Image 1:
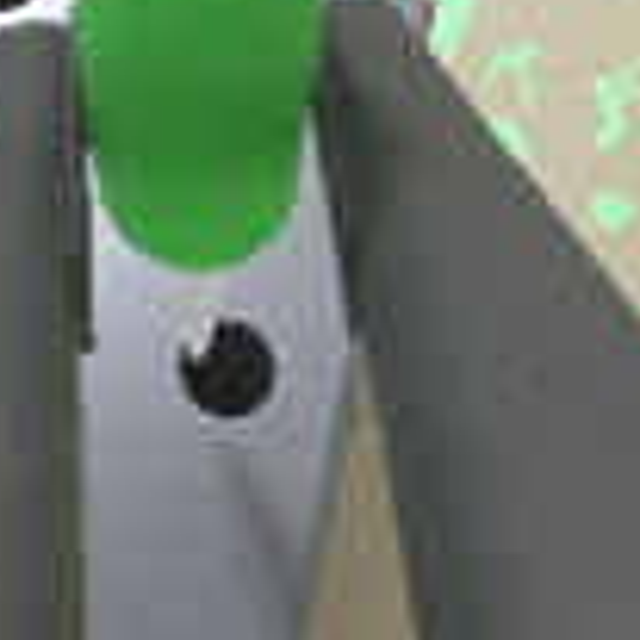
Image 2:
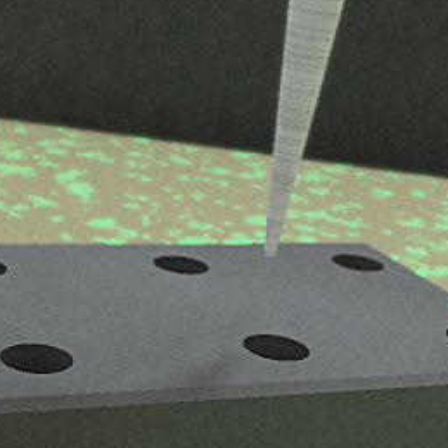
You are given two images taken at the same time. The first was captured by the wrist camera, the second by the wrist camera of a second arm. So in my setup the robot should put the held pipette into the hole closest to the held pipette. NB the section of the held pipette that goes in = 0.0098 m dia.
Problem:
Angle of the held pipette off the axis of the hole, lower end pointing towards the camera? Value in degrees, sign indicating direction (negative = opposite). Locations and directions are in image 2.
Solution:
-1
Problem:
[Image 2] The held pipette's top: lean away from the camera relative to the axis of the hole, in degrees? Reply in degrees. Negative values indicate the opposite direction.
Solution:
-1
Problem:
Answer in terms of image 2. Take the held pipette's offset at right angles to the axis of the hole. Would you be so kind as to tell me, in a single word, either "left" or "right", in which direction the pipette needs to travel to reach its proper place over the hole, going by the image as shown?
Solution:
right
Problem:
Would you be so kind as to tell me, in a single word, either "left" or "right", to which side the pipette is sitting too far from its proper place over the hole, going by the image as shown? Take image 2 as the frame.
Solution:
left
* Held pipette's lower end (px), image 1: (196, 348)
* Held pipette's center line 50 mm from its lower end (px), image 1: (196, 186)
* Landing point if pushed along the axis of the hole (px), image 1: (201, 385)
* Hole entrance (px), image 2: (276, 347)
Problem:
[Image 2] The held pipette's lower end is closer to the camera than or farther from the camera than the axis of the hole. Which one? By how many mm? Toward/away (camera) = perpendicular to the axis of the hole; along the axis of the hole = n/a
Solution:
Farther, 0.6 mm
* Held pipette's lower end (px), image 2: (268, 254)
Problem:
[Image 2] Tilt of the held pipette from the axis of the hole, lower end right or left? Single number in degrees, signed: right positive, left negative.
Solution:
-2
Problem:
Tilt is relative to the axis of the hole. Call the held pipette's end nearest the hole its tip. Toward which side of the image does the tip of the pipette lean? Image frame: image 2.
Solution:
Left
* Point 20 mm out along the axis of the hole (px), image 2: (294, 234)
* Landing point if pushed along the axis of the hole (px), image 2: (255, 342)
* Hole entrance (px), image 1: (227, 368)
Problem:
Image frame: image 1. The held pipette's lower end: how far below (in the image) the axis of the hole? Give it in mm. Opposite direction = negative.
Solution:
1.9
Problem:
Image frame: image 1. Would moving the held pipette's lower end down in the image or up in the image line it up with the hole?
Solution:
Up
